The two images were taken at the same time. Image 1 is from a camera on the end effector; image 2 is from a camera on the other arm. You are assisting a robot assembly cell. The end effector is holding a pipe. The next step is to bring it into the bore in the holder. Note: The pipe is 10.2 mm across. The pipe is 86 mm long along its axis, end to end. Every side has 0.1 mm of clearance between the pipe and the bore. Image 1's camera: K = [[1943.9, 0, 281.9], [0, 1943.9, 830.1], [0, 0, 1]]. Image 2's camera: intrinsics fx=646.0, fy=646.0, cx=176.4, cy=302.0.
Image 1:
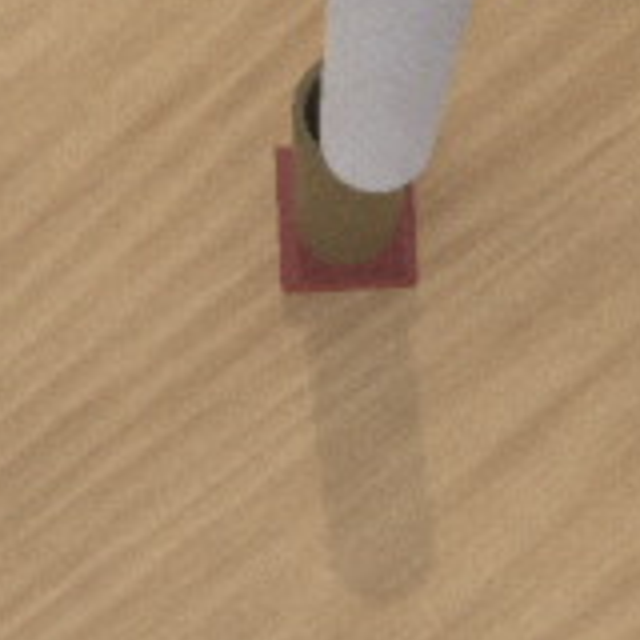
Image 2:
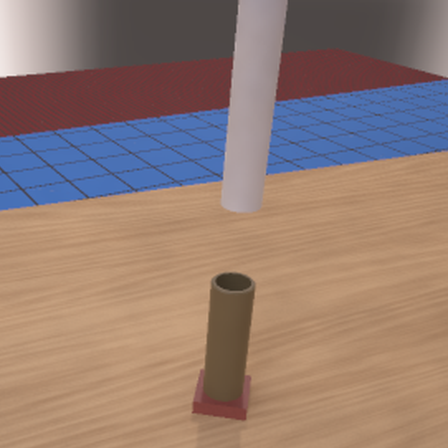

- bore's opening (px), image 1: [355, 110]
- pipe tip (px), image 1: [377, 133]
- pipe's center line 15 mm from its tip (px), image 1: [386, 76]
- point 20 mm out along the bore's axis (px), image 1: [361, 41]
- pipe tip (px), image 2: [241, 204]
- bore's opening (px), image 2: [233, 281]
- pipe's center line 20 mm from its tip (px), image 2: [249, 124]
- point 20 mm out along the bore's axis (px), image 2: [239, 217]
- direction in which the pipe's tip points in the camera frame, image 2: [-0.05, 0.85, 0.53]
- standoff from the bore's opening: 28.4 mm
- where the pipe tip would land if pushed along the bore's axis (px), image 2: [231, 301]
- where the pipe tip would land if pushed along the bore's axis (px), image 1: [366, 218]

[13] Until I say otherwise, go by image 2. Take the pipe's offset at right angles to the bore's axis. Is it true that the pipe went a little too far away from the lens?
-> No

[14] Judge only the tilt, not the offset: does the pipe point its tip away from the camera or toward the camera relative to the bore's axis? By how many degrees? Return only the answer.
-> 0°

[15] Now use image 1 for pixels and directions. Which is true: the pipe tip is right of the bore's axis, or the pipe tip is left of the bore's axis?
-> right

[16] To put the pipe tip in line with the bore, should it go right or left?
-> left
